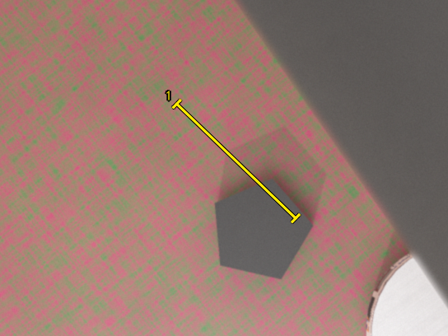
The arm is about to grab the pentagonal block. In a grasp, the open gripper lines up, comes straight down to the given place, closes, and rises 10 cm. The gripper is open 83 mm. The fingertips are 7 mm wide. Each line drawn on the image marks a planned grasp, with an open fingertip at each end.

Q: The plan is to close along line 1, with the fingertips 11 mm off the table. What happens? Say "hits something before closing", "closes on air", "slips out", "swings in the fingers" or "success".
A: hits something before closing
